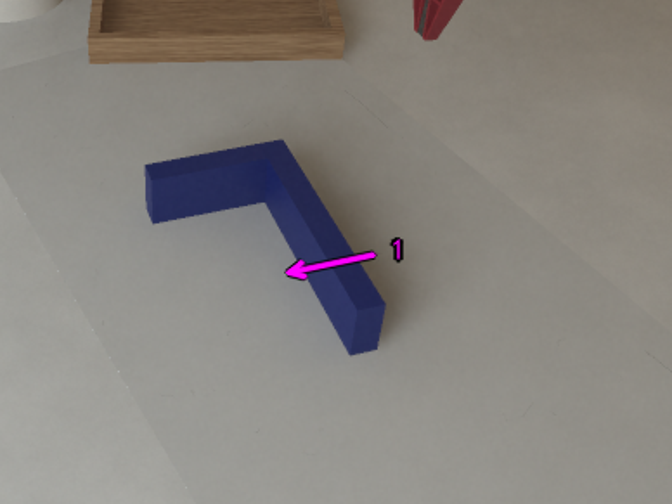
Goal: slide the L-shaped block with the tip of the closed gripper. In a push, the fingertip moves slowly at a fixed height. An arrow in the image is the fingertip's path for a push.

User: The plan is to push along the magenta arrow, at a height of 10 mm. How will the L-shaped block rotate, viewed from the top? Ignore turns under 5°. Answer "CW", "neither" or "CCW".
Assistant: CW
